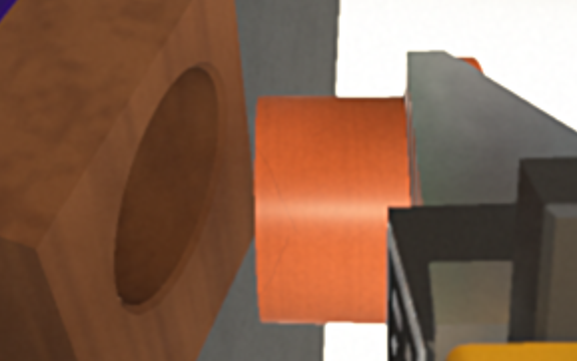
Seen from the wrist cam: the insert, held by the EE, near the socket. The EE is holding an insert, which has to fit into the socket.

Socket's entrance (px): [176, 187]
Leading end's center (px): [260, 206]
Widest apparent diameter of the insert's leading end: 224 px
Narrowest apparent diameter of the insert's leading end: 10 px
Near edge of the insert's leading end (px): [255, 196]
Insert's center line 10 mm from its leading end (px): [329, 207]
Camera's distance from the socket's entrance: 15.6 cm
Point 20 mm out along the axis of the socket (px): [302, 227]
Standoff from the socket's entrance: 13 mm
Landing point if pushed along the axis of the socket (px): [181, 181]
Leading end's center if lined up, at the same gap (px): [256, 212]

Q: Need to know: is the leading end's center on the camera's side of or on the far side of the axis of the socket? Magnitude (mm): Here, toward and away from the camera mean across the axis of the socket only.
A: 1 mm to the far side

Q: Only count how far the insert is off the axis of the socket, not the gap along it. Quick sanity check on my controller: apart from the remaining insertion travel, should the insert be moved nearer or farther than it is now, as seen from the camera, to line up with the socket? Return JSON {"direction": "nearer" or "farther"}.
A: {"direction": "nearer"}

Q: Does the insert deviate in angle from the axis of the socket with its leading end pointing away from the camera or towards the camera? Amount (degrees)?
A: 12° towards
